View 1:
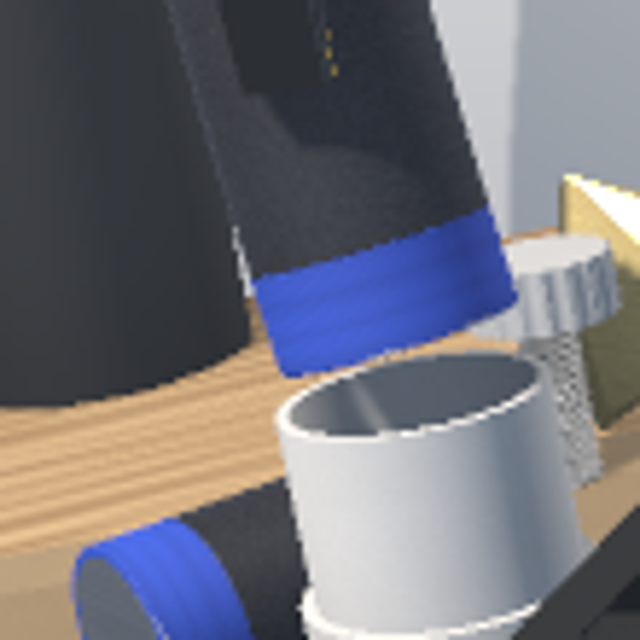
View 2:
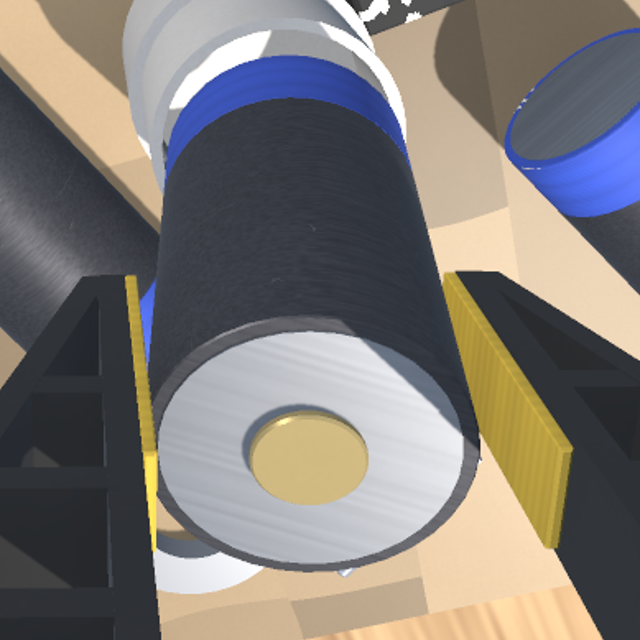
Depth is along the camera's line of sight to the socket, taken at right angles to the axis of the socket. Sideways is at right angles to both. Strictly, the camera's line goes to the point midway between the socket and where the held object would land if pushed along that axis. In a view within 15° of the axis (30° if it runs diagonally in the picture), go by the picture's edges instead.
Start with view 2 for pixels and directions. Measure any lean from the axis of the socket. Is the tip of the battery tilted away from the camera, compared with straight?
No
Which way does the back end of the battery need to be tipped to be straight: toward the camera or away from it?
The back end needs to be tipped toward the camera.
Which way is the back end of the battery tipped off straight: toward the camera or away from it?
The back end is tipped away from the camera.
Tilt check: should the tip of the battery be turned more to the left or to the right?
left
